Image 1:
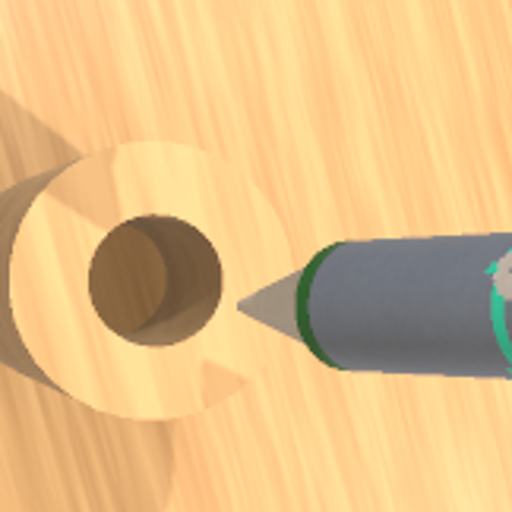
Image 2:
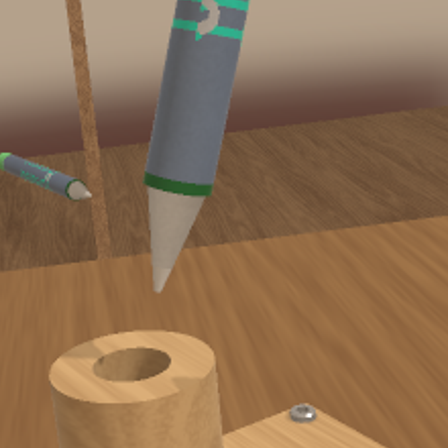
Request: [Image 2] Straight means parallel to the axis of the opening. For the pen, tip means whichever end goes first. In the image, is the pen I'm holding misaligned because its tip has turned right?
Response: No
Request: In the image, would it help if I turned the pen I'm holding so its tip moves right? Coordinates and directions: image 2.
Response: Yes
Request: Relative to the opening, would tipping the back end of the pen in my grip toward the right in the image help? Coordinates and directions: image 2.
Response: No
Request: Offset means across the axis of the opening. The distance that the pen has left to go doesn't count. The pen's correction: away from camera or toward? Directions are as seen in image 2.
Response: Away from the camera.
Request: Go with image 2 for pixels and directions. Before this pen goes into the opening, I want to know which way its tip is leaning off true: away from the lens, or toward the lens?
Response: Toward the lens
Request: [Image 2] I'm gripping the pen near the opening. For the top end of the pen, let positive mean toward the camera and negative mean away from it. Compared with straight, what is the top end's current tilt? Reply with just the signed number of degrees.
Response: -5
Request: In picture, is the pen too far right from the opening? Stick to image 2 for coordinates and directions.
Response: Yes
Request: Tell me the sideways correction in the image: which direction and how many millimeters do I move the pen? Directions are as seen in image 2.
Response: Left, 5.2 mm
